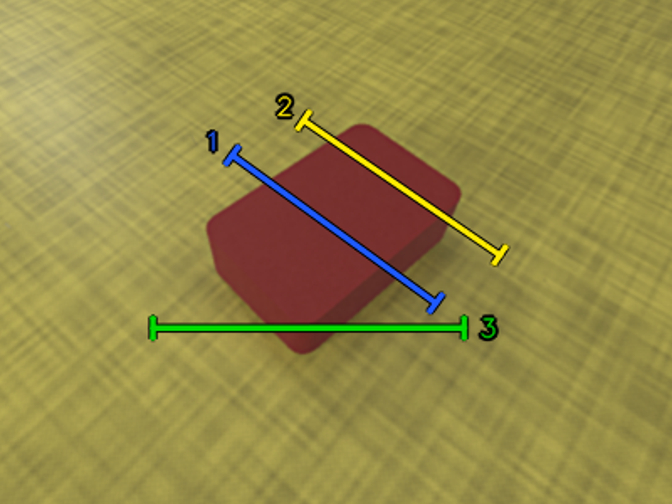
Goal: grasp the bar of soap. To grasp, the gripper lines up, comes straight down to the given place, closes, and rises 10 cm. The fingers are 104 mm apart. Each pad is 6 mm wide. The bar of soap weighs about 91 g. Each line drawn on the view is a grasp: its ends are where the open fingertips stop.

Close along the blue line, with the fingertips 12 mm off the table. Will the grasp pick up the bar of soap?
Yes
